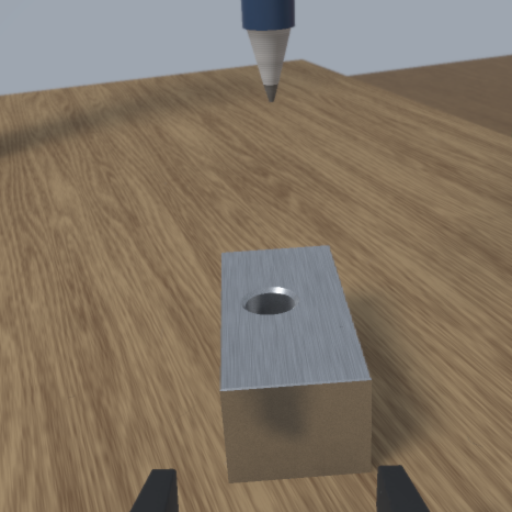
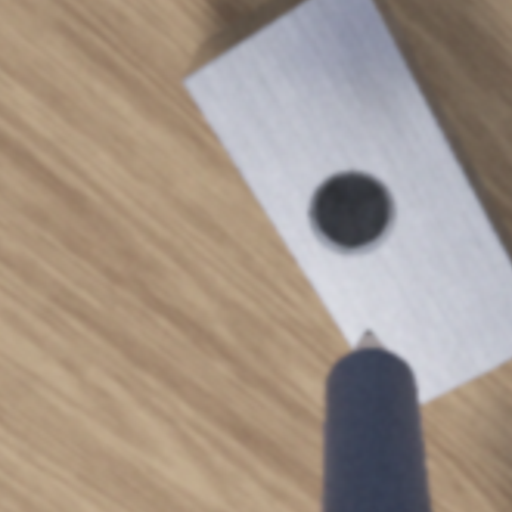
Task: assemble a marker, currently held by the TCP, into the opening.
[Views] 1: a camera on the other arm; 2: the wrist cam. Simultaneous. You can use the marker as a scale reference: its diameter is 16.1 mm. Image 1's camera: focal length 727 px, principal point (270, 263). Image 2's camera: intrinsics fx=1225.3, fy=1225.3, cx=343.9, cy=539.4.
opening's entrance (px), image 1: (270, 300)
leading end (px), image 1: (271, 101)
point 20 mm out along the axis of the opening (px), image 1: (267, 249)
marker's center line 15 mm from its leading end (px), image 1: (269, 52)
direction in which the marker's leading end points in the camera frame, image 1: [0.04, 0.90, 0.44]
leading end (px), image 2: (368, 333)
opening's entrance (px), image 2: (352, 214)
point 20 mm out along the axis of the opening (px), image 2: (351, 245)
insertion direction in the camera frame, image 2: [0.01, -0.56, 0.83]
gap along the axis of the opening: 71.0 mm
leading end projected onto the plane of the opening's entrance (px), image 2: (367, 204)
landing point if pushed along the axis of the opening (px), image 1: (281, 299)
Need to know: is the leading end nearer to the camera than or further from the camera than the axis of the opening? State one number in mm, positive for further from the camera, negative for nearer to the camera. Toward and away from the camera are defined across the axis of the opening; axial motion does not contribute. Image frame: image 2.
-2.2
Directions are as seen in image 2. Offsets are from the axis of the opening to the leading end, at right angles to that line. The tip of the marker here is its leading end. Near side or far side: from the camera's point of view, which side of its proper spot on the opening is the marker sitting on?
Near side
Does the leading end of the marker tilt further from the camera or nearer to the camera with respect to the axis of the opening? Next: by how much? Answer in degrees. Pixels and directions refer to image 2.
0°
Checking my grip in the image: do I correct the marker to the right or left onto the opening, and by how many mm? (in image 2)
Left, 3.5 mm
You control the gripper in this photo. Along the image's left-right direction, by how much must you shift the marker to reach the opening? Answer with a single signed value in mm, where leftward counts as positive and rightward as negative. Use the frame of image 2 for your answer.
+3.5 mm
